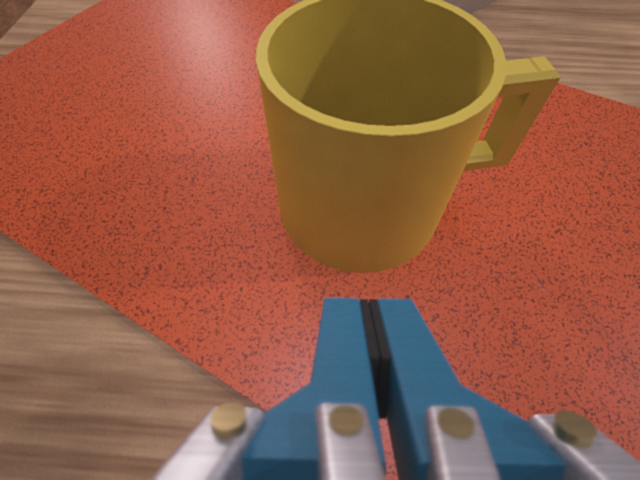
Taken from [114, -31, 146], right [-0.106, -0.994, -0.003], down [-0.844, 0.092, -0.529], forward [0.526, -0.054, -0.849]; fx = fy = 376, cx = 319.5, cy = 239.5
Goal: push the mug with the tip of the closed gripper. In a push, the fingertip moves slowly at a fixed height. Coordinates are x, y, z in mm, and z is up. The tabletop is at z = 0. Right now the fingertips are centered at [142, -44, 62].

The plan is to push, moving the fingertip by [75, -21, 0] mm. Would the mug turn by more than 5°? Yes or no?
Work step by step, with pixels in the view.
The push goes from [366, 325] to [390, 106].
In the view, it goes mostly up.
The center of mass is at [379, 151]. Projected to the push's height, it's at [389, 92].
The push's line passes through the center of mass.
Pushing up, through the center of mass, slides it with almost no turn.
Answer: No

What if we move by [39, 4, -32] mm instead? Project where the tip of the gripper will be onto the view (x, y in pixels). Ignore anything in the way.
[327, 252]

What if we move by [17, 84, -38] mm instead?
[96, 342]

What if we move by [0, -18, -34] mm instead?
[412, 356]
